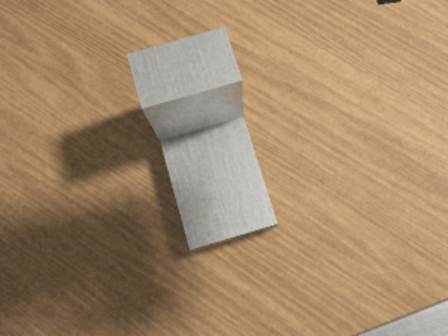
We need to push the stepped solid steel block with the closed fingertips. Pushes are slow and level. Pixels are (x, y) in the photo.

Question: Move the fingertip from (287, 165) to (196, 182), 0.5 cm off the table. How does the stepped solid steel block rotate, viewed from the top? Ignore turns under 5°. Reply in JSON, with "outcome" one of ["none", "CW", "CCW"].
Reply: {"outcome": "CW"}
